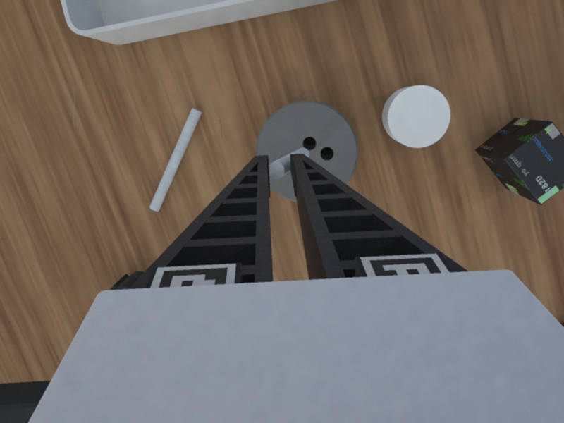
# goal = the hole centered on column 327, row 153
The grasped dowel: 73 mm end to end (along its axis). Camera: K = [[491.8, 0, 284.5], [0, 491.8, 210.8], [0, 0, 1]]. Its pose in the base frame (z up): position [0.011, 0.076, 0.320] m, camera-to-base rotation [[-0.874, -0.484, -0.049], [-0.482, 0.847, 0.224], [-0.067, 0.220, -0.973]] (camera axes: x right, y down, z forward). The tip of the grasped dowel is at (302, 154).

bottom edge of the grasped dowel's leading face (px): (302, 160)
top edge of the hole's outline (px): (327, 146)
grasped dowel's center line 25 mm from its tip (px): (295, 158)
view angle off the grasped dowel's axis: 10°
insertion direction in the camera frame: [0.07, -0.22, 0.97]
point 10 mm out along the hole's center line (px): (327, 155)
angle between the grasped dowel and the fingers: 18°
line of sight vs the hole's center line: 6°
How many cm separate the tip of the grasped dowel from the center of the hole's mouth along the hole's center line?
Unclear from nearly end-on: about 0 to 1.7 cm. A side view would settle it.
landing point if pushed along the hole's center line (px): (303, 151)
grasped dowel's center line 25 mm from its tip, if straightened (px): (301, 159)
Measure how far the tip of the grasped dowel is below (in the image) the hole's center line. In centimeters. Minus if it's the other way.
-0.1
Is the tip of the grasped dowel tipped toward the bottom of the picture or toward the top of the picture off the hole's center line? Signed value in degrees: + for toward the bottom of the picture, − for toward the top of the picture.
1
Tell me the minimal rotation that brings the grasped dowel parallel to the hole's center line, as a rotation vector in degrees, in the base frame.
[2, -6, 0]
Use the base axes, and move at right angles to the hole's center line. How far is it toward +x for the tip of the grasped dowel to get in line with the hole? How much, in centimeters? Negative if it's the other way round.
-1.2
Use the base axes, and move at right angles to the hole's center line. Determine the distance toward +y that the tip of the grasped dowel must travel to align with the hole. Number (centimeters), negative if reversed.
-0.5
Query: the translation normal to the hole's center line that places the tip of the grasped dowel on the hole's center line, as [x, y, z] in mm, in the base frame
[-11.5, -5.4, 0.0]
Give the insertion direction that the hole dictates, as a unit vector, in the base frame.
[0.00, 0.00, -1.00]
